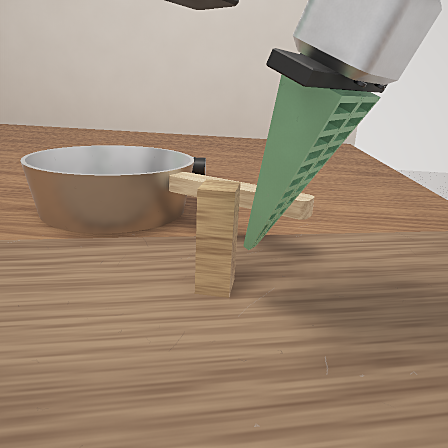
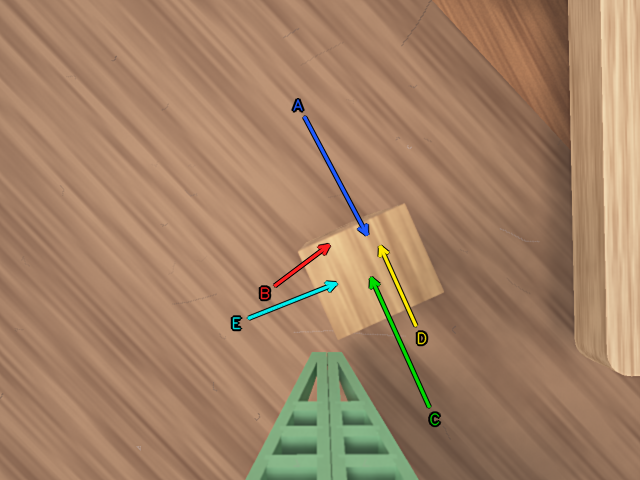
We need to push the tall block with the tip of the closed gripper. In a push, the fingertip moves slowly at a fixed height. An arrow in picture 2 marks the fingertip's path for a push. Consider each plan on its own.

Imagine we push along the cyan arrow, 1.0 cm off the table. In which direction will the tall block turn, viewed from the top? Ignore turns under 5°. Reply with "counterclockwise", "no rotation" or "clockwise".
counterclockwise

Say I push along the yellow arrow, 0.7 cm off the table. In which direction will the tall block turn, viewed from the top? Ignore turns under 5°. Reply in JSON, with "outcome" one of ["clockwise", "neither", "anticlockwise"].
{"outcome": "anticlockwise"}
